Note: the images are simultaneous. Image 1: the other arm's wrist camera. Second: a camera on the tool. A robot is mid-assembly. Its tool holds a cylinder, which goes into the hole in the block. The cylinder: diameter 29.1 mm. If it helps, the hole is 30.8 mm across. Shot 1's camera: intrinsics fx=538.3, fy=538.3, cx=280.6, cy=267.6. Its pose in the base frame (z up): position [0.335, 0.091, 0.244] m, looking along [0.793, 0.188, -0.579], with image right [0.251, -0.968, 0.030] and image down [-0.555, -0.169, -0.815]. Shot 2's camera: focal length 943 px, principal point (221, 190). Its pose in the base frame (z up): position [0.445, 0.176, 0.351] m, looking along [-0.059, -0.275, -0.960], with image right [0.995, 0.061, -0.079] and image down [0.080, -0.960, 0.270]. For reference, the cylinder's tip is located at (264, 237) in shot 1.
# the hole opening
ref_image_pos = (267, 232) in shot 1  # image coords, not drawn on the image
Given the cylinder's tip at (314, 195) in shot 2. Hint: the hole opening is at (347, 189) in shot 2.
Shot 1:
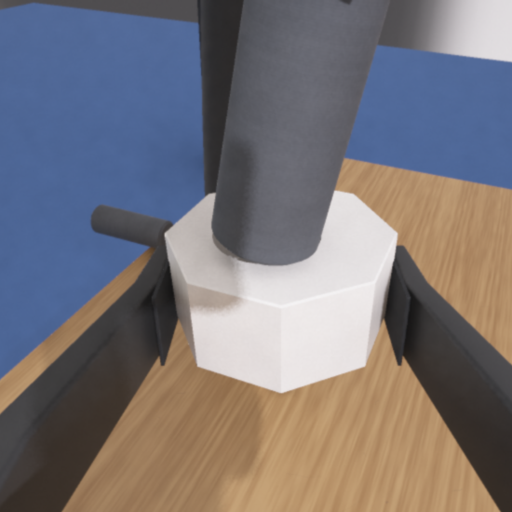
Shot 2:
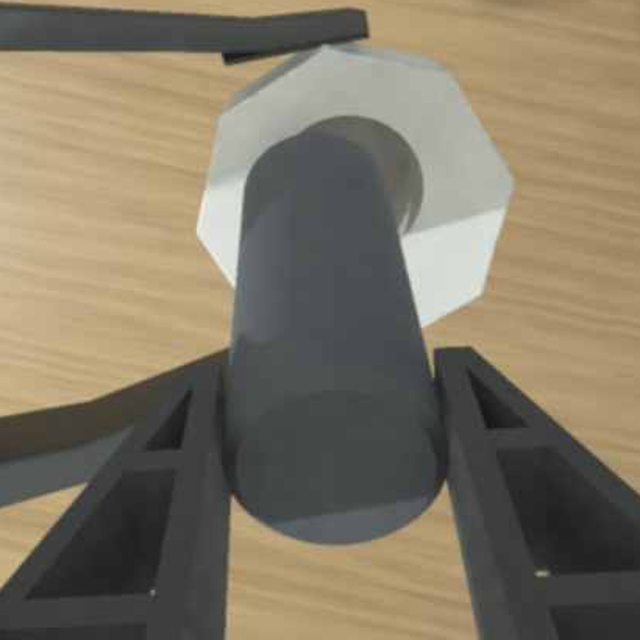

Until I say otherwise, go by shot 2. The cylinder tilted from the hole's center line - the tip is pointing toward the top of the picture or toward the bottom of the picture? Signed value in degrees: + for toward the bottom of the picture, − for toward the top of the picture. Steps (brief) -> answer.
Tip at (314, 195)
50 mm back along its center line: (325, 335)
If it were straight, that would be at (318, 276)
The difference has a component of 60.4 px toward the bottom of the picture
At about 6.15 px/mm, that's 60.4 / 6.15 = 9.8 mm
Its back end leans asin(9.8 / 50) = 11° that way, so its tip points toward the top of the picture
Answer: -11
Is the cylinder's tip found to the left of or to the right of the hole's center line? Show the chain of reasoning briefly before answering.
Tip at (314, 195), hole at (347, 189)
Gap along the axis ≈ 2.6 mm
Pushed straight in, it lands at (314, 192)
Its miss has a component of 32.7 px to the left
Scale that way ≈ 4.91 px/mm
Offset = 32.7 / 4.91 = 6.7 mm
Answer: left
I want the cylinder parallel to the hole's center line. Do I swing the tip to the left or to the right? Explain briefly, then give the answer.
Tip at (314, 195)
50 mm back along its center line: (325, 335)
If it were straight, that would be at (318, 276)
The difference has a component of 8.7 px to the right
At about 6.58 px/mm, that's 8.7 / 6.58 = 1.3 mm
Its back end leans asin(1.3 / 50) = 1° that way, so its tip points to the left
Answer: right
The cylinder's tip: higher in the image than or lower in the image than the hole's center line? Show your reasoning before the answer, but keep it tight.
Tip at (314, 195), hole at (347, 189)
Gap along the axis ≈ 2.6 mm
Pushed straight in, it lands at (314, 192)
Its miss has a component of 3.3 px toward the bottom of the picture
Scale that way ≈ 4.74 px/mm
Offset = 3.3 / 4.74 = 0.7 mm
Answer: lower
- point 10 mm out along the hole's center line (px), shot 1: (266, 201)
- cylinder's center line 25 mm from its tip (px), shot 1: (283, 152)
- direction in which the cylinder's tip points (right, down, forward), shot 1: [-0.20, 0.79, 0.58]
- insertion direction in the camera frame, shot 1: [0.00, 0.81, 0.58]
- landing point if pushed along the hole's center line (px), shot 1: (264, 245)
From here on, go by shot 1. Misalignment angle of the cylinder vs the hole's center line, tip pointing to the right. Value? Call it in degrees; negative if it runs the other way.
-11
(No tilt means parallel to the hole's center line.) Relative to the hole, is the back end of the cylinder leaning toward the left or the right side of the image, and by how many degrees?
Toward the right side, 11 degrees
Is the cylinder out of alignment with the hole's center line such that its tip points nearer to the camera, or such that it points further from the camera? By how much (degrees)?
1° further
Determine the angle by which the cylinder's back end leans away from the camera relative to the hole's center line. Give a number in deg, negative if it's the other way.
-1
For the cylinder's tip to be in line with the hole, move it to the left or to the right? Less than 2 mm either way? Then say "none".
none
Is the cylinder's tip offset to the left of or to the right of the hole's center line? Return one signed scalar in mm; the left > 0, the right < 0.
+0.8
